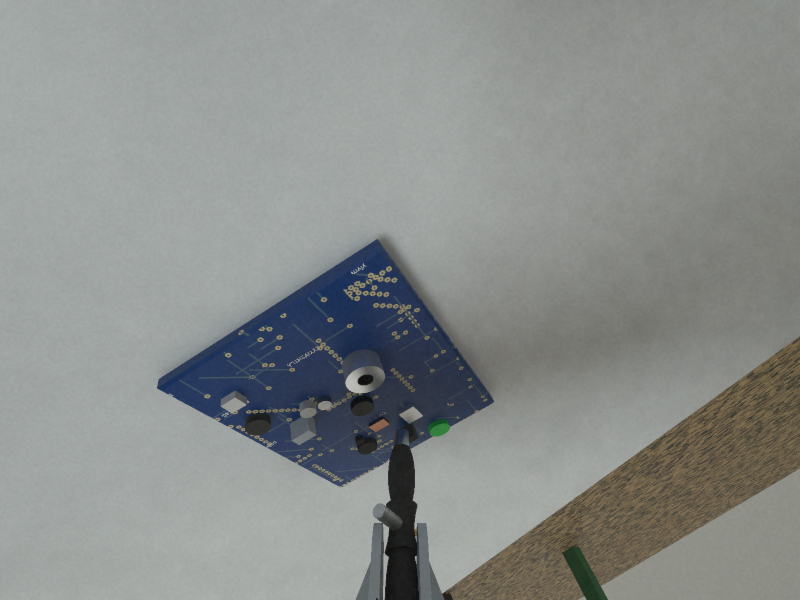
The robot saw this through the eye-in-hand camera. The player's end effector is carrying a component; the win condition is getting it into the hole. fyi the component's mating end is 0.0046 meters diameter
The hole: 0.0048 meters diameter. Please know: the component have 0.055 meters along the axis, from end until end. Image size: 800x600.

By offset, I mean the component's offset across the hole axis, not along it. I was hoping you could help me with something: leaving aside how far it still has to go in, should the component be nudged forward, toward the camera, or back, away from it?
forward
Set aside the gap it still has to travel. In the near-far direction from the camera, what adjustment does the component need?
Move it nearer the camera.
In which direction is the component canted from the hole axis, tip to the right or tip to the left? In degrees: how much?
Right, 15.2°
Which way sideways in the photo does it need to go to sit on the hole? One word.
left
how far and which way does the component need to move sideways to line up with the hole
6 mm left
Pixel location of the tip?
(401, 432)
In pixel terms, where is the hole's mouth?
(365, 380)
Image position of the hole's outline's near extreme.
(363, 374)
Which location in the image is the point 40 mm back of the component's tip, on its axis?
(401, 578)
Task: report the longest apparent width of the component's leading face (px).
14 px
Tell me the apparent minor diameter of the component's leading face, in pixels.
8 px
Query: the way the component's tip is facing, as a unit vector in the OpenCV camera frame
[0.00, -0.65, 0.76]
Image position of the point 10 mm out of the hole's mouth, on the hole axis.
(373, 408)
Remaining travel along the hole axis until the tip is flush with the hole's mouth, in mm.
5 mm
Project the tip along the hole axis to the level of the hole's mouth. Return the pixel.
(397, 418)
